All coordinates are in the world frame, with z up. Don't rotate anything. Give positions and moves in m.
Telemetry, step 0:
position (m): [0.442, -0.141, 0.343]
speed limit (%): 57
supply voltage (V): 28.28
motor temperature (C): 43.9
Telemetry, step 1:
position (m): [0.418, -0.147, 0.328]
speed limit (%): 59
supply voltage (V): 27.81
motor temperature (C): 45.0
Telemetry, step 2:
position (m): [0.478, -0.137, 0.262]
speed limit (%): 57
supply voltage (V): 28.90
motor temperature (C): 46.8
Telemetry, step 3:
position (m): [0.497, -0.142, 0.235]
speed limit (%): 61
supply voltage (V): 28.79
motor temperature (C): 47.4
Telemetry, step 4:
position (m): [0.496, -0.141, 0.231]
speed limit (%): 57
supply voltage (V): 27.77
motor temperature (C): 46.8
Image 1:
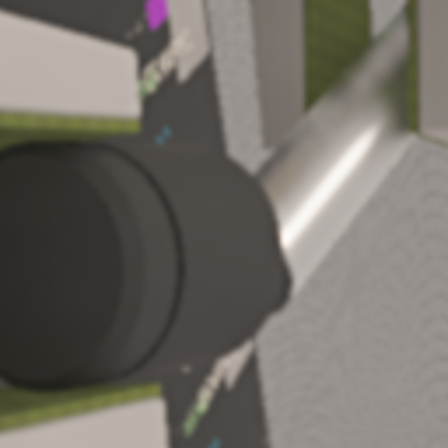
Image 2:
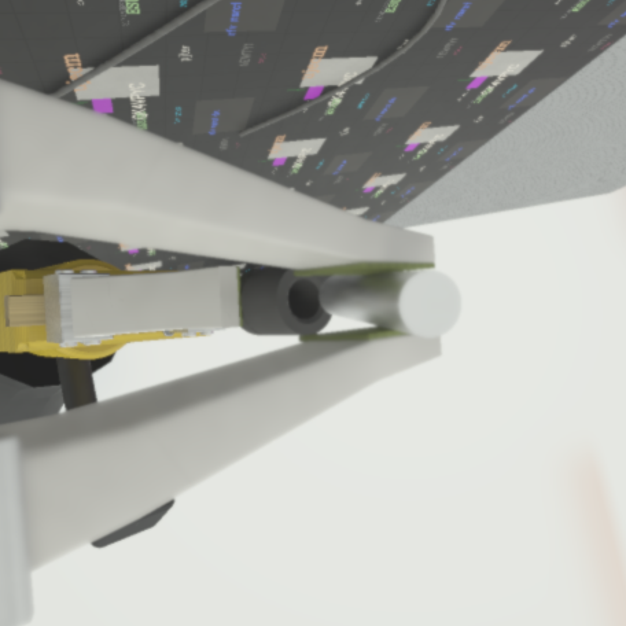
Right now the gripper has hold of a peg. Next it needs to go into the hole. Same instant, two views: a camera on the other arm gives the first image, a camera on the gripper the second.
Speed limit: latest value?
57%
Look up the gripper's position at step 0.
[0.442, -0.141, 0.343]
